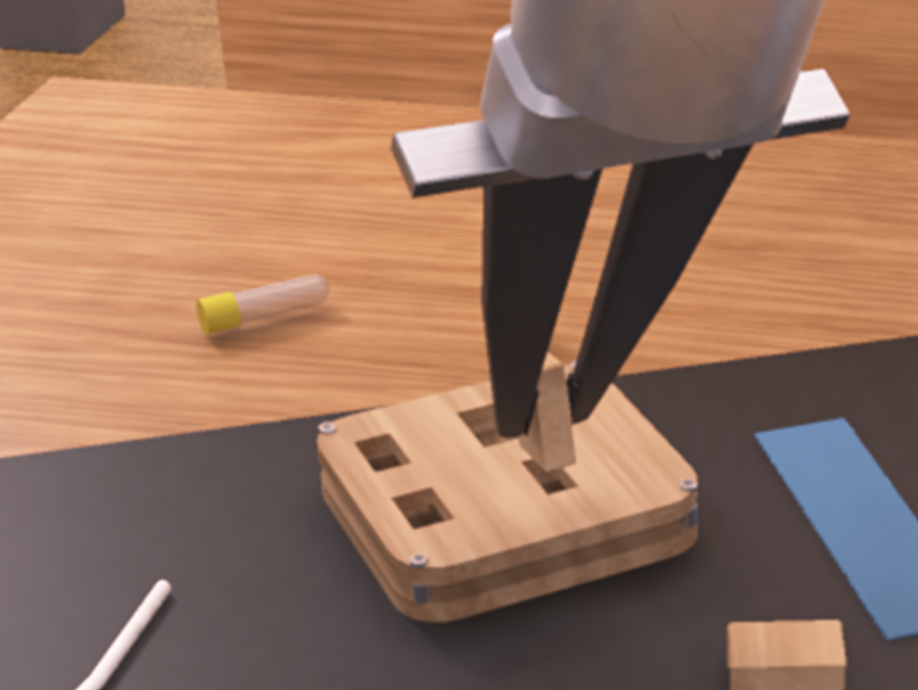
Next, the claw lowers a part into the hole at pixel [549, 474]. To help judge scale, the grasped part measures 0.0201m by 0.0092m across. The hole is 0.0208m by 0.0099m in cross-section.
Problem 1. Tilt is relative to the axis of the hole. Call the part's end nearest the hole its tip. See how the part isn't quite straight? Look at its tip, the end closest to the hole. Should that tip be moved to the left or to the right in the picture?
Left
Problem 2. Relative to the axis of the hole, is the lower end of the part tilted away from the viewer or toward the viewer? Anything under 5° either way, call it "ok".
Toward
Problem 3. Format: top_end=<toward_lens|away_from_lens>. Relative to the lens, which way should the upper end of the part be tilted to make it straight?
top_end=toward_lens
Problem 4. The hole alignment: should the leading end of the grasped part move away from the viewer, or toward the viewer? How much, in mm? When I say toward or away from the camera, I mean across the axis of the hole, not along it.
Away, 23 mm
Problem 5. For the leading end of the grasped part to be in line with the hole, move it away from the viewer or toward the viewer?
Away
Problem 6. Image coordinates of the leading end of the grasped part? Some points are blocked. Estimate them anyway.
(548, 456)
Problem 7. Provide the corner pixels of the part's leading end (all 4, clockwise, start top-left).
(522, 448), (548, 441), (573, 464), (548, 472)
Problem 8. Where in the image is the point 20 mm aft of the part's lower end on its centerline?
(539, 392)
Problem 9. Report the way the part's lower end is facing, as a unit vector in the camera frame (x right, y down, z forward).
[0.09, 0.92, 0.39]
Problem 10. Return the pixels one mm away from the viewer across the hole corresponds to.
1.8
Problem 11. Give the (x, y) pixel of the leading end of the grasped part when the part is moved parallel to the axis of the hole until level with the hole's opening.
(551, 517)
